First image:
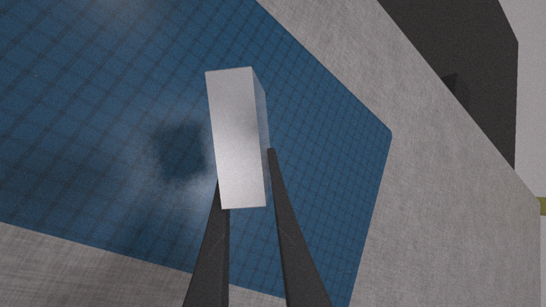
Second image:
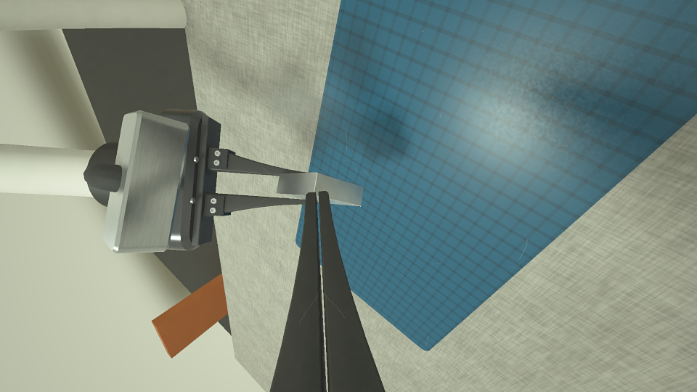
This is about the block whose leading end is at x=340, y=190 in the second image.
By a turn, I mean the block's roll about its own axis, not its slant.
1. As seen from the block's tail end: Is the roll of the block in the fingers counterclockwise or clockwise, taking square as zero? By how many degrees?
Counterclockwise, 7°
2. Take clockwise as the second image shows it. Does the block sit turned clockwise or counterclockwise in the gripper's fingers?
Clockwise
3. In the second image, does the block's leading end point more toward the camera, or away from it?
Toward
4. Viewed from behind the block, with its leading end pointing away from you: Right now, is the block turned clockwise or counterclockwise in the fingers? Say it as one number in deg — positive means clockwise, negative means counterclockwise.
-7
